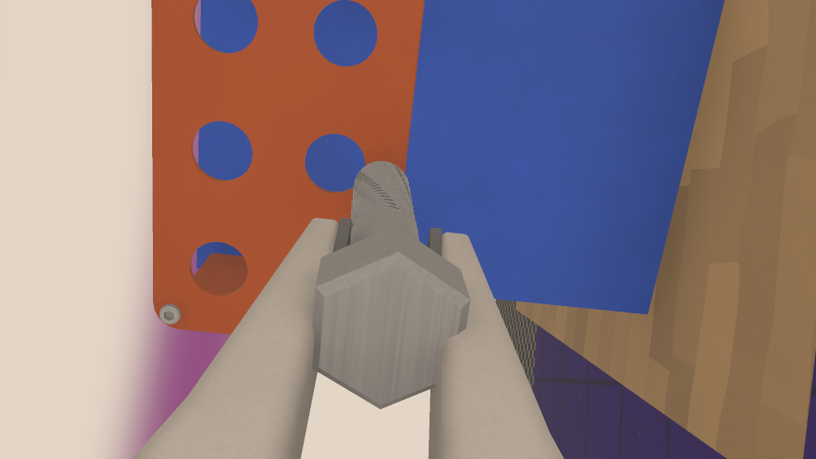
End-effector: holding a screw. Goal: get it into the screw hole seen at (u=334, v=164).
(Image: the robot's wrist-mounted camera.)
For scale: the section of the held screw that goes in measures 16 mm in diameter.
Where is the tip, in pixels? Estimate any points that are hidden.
[381, 186]
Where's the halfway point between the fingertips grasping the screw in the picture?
[388, 251]
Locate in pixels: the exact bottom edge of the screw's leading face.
[381, 210]
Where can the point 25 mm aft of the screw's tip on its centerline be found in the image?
[382, 213]
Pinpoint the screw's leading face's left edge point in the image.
[355, 186]
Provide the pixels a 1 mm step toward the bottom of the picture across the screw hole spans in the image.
3.5
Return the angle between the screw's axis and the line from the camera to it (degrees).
16°
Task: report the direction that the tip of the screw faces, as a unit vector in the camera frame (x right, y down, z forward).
[-0.05, -0.33, 0.94]
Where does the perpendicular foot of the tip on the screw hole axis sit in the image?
[334, 164]
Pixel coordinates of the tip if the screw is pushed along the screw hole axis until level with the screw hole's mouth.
[381, 186]
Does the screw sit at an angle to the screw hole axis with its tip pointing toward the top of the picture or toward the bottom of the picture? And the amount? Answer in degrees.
up, 1°
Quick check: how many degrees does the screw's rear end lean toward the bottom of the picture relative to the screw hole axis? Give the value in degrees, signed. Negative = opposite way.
1
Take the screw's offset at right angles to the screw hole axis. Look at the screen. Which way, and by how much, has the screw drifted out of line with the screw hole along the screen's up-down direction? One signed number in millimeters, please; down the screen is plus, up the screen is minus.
+6.5 mm
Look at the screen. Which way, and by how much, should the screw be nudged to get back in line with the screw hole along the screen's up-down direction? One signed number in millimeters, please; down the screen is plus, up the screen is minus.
-6.5 mm
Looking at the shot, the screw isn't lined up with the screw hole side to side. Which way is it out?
Right
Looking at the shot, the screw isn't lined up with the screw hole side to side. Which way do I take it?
Left
